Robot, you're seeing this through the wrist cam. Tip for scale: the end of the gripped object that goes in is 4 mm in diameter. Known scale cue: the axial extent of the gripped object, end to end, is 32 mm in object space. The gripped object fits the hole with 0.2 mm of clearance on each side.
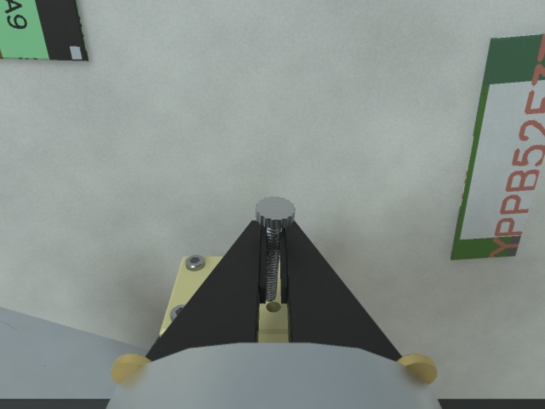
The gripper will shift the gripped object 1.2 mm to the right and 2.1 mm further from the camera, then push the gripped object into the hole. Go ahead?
Not yet. Tilt the gripped object's rear end 2.8° to the left and 4.9° further from the camera, pivoting on its tip. Then make that move, and push it straight in.
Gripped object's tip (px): (269, 297)
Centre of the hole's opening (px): (273, 306)
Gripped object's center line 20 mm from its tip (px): (273, 244)
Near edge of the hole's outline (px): (273, 312)
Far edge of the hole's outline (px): (273, 301)
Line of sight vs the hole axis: 44.7°
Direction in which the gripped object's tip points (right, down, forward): [-0.05, 0.81, 0.59]
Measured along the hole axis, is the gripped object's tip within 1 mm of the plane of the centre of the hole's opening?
No
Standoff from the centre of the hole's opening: 6.0 mm
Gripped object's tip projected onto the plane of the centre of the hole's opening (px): (269, 312)
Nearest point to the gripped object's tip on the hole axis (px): (273, 291)
